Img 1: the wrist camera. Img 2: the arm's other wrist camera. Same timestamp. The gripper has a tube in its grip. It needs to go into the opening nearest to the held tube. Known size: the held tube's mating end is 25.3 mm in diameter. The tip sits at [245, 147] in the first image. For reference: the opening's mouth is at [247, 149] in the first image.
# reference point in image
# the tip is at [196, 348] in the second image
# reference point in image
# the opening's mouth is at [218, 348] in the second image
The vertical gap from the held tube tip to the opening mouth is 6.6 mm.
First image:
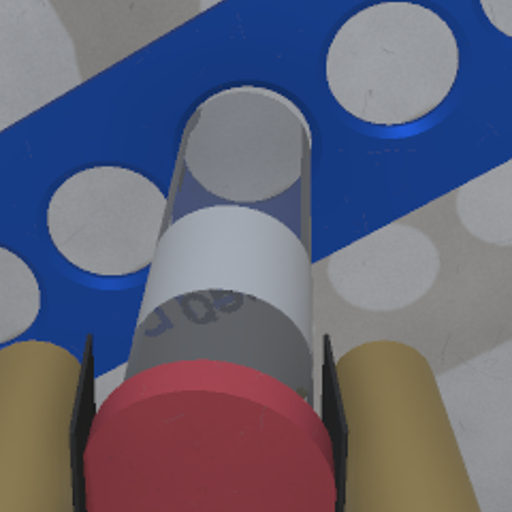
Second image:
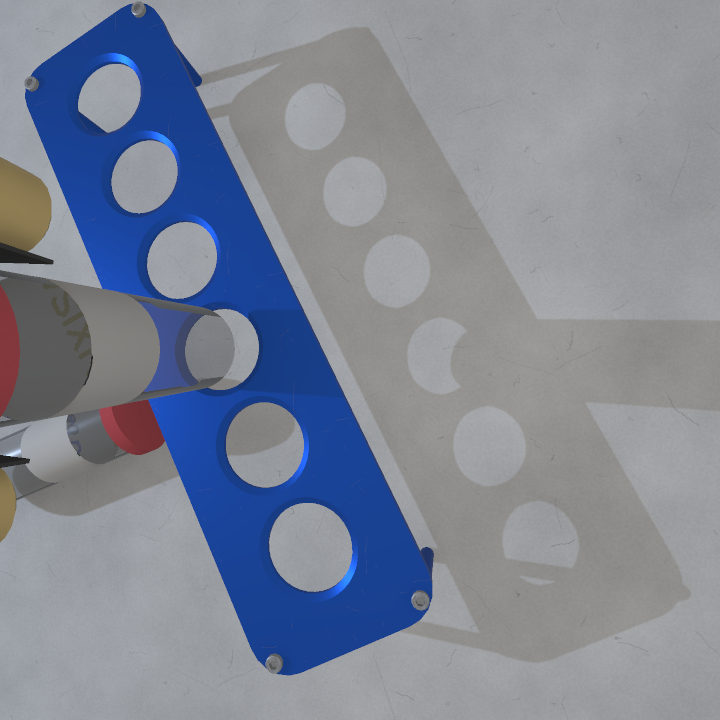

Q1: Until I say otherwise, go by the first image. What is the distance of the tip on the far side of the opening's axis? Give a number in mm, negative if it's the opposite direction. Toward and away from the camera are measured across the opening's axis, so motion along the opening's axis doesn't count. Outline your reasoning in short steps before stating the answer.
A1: The first image: tip at [245, 147], opening at [247, 149]
The second image: tip at [196, 348], opening at [218, 348]
Let g be the gap along the axis, d the offset away from the first image's camera, and s the offset to the right in the first image
s ≈ -0.4 mm
In the first image it looks -0.4 mm out along the axis: 0.42 g + 0.91 d = -0.4
In the second image it looks 6.2 mm out along the axis: 0.48 g - 0.86 d + 0.18 s = 6.2
Solving: g = 6.7 mm, d = -3.5 mm
Answer: -3.5
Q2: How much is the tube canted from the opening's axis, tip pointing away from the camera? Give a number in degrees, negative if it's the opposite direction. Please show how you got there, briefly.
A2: Tip at [245, 147]
50 mm back along its center line: [227, 308]
If it were straight, that would be at [258, 289]
The difference has a component of 17.8 px farther from the camera
At about 5.84 px/mm, that's 17.8 / 5.84 = 3.0 mm
Its rear end leans asin(3.0 / 50) = 3° that way, so its tip points closer to the camera
Answer: -3
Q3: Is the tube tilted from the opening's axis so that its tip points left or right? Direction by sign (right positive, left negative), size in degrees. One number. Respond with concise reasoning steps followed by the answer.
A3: Tip at [245, 147]
50 mm back along its center line: [227, 308]
If it were straight, that would be at [258, 289]
The difference has a component of 33.4 px left
At about 6.71 px/mm, that's 33.4 / 6.71 = 5.0 mm
Its rear end leans asin(5.0 / 50) = 6° that way, so its tip points right
Answer: 6
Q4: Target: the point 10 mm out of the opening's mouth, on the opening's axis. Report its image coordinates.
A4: [249, 171]
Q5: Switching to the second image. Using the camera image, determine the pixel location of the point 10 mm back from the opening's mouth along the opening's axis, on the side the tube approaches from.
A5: [201, 345]
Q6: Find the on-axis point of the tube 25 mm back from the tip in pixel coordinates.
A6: [149, 348]
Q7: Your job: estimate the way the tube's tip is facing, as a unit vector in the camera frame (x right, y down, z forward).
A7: [0.13, -0.03, 0.99]
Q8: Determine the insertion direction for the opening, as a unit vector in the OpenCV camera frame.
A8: [0.19, 0.07, 0.98]
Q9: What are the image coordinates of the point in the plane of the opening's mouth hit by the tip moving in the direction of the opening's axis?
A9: [207, 350]
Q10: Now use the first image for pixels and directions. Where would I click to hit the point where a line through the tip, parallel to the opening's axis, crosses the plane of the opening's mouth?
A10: [244, 133]
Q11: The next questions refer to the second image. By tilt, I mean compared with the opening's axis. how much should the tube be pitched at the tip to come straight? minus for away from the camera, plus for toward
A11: +5°
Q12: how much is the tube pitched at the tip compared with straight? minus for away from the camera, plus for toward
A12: -5°
